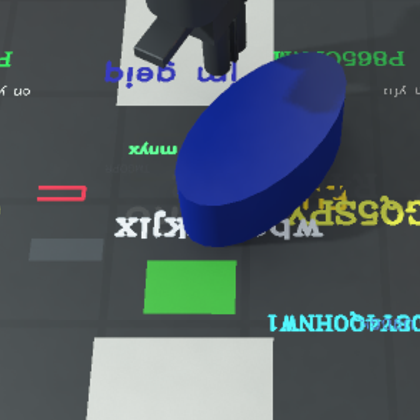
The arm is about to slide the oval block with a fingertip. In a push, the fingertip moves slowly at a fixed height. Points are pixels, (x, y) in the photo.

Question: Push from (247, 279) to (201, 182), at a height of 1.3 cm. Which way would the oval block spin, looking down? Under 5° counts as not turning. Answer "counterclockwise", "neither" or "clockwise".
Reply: clockwise
